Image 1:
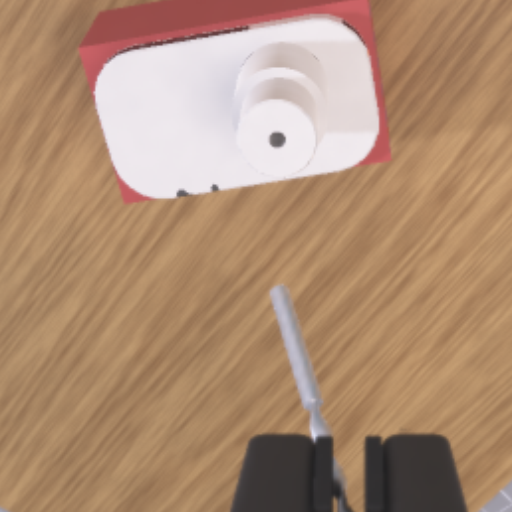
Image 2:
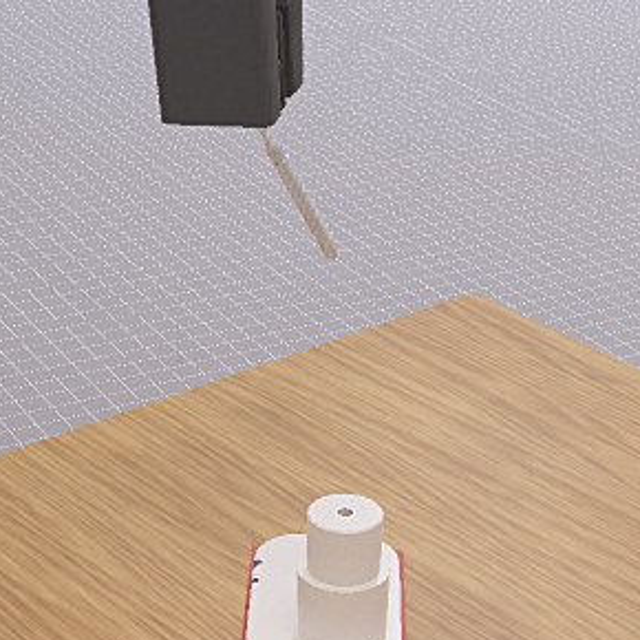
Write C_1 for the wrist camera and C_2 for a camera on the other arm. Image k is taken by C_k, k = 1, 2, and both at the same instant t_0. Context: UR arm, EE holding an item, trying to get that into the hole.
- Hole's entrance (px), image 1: (277, 139)
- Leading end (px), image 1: (278, 289)
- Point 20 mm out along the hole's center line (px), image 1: (272, 179)
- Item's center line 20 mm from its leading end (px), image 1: (310, 393)
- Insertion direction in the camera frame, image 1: [-0.01, -0.59, 0.81]
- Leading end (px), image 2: (334, 255)
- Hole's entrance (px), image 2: (345, 512)
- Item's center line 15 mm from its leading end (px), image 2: (297, 190)
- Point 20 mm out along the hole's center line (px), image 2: (348, 425)
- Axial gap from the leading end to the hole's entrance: 56 mm
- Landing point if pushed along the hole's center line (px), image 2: (327, 516)
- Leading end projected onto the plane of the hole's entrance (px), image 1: (290, 156)

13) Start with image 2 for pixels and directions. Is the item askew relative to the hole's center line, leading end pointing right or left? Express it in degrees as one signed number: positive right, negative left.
27

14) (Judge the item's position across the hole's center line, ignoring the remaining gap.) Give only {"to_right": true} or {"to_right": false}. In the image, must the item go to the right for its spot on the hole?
{"to_right": true}

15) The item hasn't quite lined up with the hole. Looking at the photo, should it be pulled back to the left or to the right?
It should be pulled back to the right.

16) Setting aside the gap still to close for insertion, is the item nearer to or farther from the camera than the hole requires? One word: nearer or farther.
nearer

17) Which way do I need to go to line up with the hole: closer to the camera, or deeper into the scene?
Deeper into the scene.

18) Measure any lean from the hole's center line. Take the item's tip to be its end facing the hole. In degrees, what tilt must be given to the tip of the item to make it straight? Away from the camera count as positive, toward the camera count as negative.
-12°

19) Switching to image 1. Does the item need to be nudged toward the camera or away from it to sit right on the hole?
Toward it

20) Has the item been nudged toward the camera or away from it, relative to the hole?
Away from it
